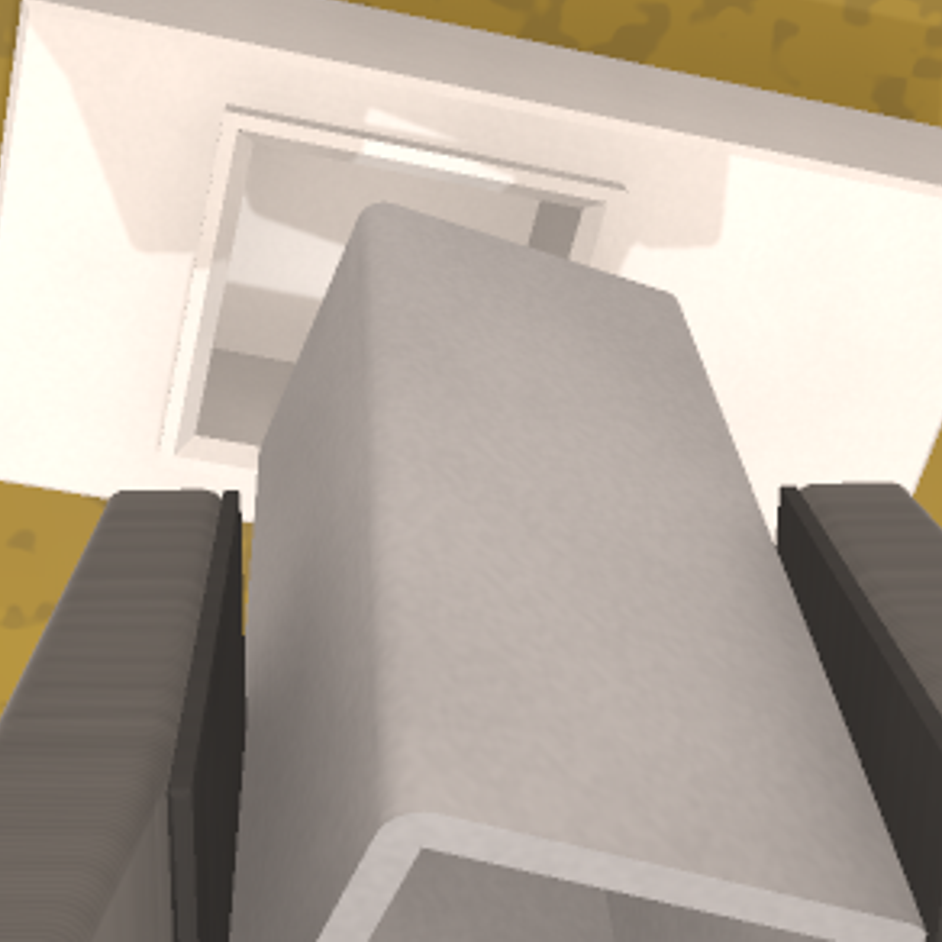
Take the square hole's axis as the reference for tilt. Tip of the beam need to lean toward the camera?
No

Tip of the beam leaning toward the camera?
Yes

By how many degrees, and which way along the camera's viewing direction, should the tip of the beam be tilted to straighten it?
6.4° away from the camera

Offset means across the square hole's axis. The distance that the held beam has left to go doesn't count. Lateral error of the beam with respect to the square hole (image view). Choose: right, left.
Right

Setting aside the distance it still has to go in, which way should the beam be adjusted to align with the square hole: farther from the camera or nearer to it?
Nearer

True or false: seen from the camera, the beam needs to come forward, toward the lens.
True

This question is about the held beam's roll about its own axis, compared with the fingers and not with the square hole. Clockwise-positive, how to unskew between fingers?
-20.6°

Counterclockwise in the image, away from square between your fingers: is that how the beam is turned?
No

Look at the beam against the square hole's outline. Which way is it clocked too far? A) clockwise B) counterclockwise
A

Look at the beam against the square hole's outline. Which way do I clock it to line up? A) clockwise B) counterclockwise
B

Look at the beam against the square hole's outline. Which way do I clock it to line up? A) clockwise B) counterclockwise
B
